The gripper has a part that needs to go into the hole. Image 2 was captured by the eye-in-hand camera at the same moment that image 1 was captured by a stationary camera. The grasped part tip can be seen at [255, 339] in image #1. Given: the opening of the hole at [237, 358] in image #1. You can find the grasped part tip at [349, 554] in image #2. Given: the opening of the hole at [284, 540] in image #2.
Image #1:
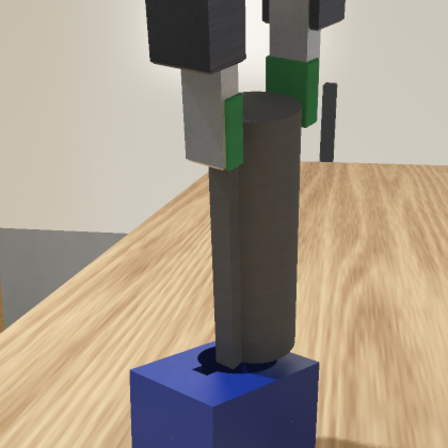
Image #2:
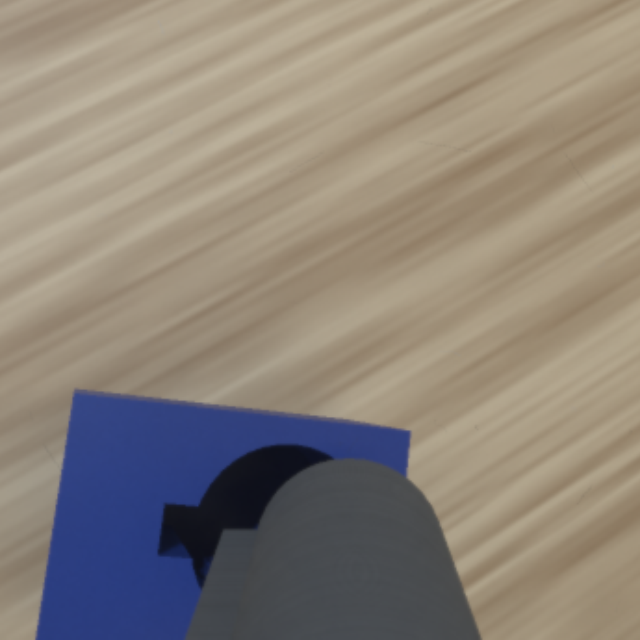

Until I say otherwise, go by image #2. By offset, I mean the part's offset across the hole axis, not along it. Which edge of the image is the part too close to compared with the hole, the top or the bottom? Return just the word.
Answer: bottom
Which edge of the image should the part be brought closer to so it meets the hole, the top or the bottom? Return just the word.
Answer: top
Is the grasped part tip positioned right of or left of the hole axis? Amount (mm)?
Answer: 11.7 mm right
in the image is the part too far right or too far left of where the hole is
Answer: too far right
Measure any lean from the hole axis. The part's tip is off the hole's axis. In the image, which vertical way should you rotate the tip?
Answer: Down
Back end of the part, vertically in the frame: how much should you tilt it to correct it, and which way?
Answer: 7.8°, up
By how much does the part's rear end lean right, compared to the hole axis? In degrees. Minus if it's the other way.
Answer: -13.3
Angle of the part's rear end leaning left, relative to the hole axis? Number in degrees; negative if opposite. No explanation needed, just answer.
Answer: 13.3
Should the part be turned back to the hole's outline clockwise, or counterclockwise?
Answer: clockwise
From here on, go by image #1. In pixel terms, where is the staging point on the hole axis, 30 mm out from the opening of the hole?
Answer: [238, 297]
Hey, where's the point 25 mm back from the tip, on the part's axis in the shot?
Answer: [255, 295]
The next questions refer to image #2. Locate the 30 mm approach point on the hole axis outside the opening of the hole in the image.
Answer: [317, 566]
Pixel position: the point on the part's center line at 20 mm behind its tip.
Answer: [351, 589]
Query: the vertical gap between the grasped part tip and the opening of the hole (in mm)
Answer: 6.5
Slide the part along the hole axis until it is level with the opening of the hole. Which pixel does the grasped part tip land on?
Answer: [341, 548]
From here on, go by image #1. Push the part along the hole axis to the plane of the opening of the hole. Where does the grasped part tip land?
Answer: [255, 352]
